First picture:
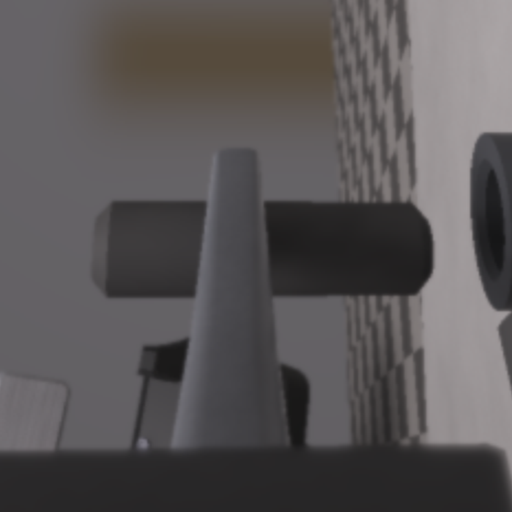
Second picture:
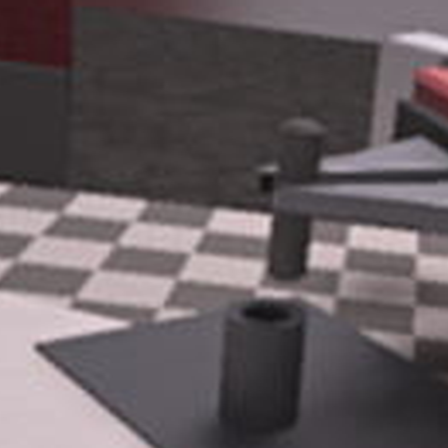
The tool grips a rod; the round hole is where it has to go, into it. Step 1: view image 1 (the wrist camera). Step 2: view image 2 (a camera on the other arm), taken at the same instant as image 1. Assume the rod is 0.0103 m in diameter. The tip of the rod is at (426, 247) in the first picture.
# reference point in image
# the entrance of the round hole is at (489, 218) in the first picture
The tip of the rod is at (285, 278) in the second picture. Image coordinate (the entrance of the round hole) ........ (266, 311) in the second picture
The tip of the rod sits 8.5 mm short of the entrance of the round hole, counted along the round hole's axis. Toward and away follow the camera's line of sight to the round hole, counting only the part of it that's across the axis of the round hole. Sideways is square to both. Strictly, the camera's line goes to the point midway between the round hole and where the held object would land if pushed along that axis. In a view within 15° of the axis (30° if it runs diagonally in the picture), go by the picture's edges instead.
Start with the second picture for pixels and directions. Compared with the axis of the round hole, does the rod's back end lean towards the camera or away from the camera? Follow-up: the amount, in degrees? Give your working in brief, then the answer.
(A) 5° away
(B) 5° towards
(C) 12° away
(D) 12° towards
If it were straight, the rod would be seen about 69° from end-on
It's seen about 74° from end-on
Its back end leans 74 - 69 = 5° away from the camera, so its tip points towards the camera
=> A
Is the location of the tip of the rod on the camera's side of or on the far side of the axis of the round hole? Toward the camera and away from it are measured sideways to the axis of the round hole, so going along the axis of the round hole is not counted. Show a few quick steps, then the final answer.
The second picture: tip at (285, 278), round hole at (266, 311)
The first picture: tip at (426, 247), round hole at (489, 218)
Let g be the gap along the axis, d the offset away from the second picture's camera, and s the offset to the right in the second picture
s ≈ 3.9 mm
In the second picture it looks 8.4 mm out along the axis: 0.93 g + 0.38 d = 8.4
In the first picture it looks 7.6 mm out along the axis: 0.97 g - 0.23 d - 0.07 s = 7.6
Solving: g = 8.5 mm, d = 1.4 mm
=> far side
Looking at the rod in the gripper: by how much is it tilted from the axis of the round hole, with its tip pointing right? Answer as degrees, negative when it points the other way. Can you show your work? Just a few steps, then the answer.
Tip at (285, 278)
30 mm back along its center line: (299, 159)
If it were straight, that would be at (295, 161)
The difference has a component of 3.8 px right
At about 4.22 px/mm, that's 3.8 / 4.22 = 0.9 mm
Its back end leans asin(0.9 / 30) = 2° that way, so its tip points left
=> -2
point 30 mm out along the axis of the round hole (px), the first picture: (246, 218)
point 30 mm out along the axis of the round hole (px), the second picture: (276, 195)
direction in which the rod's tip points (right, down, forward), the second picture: [-0.15, 0.96, 0.25]
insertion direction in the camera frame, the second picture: [-0.13, 0.93, 0.33]
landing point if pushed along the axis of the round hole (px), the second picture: (282, 310)
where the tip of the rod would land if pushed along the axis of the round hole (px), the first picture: (496, 247)
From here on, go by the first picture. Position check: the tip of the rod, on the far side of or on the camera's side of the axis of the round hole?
camera's side
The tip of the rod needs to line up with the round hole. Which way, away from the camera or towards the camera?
away
